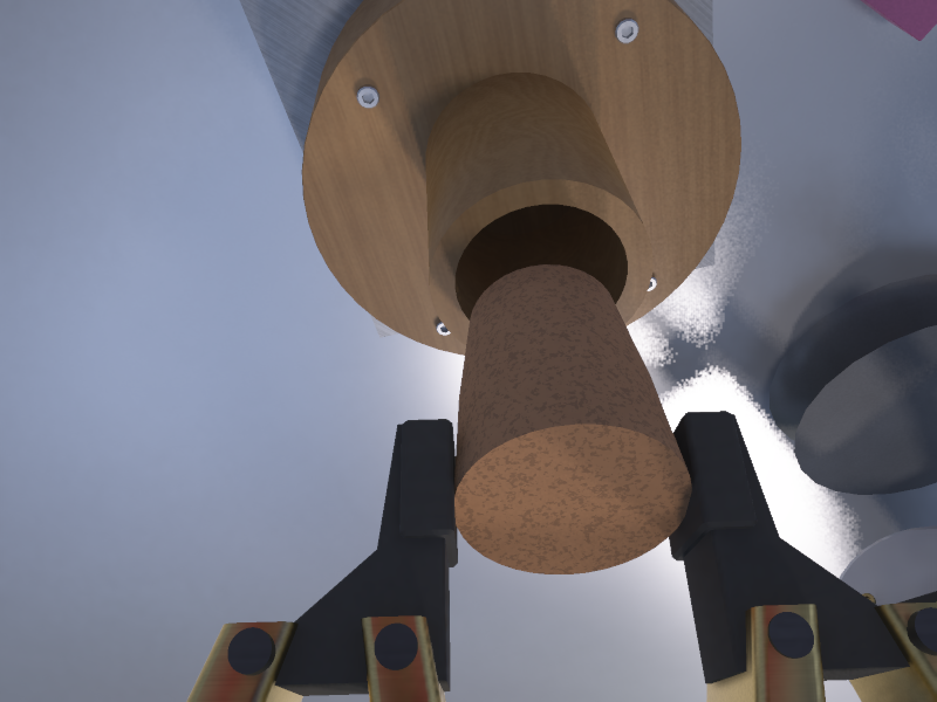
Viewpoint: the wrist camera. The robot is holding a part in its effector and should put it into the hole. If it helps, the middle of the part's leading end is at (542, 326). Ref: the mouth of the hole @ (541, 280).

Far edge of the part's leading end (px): (554, 379)
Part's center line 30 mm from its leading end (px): (565, 471)
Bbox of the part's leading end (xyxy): [469, 265, 616, 380]
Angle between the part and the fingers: 20.4°
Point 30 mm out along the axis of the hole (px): (572, 417)
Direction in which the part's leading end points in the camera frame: [-0.02, -0.64, 0.77]

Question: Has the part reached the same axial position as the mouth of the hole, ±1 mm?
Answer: No
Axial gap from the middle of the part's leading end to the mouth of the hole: 5.2 mm
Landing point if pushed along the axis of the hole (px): (538, 306)

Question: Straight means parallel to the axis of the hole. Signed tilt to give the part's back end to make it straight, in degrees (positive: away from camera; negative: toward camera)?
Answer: +1.9°

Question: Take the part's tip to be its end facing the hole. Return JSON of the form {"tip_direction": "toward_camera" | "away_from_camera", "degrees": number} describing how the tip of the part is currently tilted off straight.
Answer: {"tip_direction": "away_from_camera", "degrees": 1.9}

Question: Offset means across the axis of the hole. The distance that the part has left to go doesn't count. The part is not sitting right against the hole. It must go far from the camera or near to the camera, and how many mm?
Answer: Near to the camera, by 5.0 mm.

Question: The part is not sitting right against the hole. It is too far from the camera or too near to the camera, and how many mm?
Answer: Too far from the camera, by 5.0 mm.
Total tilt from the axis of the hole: 2.7°
